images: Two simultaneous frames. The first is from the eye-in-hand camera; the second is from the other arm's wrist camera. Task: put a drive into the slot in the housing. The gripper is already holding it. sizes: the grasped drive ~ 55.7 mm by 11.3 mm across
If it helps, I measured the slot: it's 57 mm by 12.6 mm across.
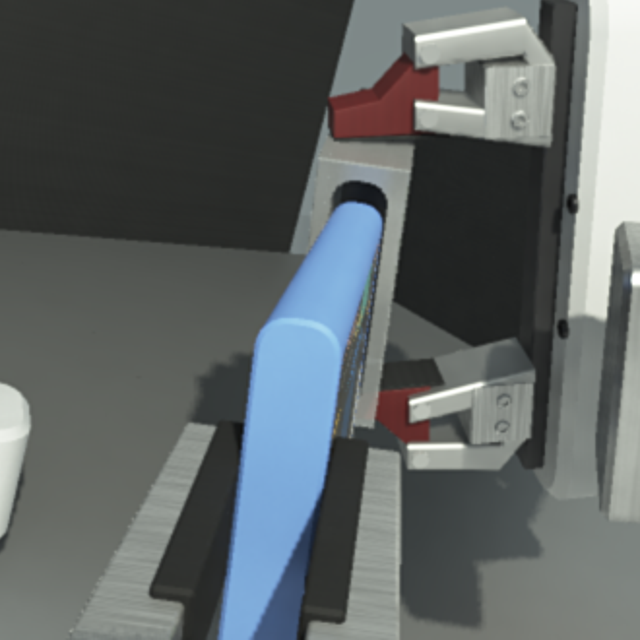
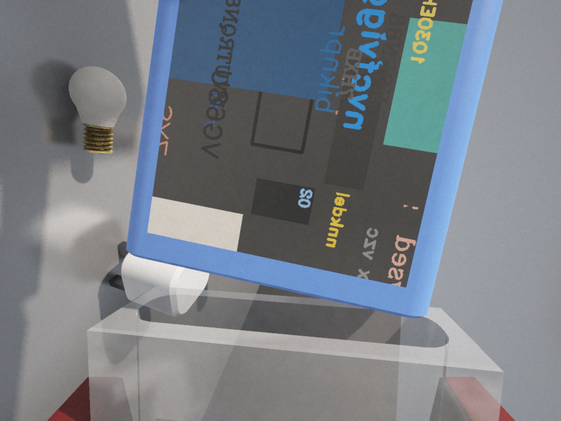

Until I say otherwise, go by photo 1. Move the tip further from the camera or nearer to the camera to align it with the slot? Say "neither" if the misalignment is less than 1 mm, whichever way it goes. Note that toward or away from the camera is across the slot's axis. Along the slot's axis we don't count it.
nearer

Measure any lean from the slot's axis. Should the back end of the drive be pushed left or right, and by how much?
Right, 2.0°

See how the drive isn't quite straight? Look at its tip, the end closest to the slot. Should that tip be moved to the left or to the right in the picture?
Left

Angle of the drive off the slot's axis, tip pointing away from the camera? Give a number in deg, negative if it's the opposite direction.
8.4
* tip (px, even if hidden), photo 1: [342, 325]
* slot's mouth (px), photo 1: [346, 299]
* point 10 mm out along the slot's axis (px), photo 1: [342, 318]
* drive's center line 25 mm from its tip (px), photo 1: [328, 364]
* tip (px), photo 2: [270, 277]
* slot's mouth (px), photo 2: [284, 316]
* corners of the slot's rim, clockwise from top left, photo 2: [123, 319], [161, 292], [429, 314], [460, 350]
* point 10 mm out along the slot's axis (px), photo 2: [286, 265]
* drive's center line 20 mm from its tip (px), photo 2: [289, 171]
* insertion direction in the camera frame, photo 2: [-0.03, 0.99, 0.10]
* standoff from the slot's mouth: 7.6 mm
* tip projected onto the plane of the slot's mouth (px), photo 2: [269, 315]
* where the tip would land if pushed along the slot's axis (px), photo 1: [345, 310]
